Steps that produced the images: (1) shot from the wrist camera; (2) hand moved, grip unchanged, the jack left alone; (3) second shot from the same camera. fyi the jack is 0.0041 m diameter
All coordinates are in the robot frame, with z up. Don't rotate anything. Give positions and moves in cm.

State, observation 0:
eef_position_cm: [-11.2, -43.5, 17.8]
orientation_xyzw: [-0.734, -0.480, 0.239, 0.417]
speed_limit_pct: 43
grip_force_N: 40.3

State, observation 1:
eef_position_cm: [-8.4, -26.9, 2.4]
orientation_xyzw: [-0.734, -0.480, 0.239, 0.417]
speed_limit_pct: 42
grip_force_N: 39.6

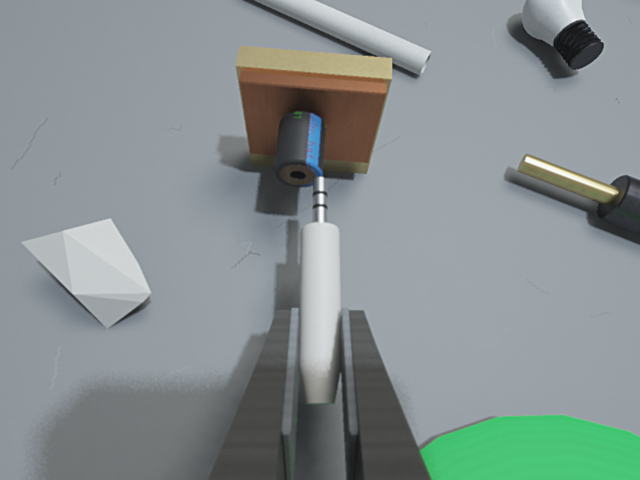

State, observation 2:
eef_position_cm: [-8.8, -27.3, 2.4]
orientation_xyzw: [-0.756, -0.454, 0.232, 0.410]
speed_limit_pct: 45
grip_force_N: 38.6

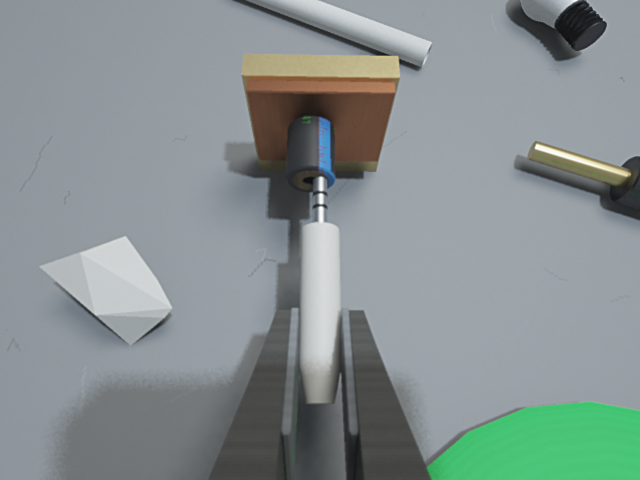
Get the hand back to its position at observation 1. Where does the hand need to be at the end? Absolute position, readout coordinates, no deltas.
[-8.4, -26.9, 2.4]
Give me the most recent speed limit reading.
45%
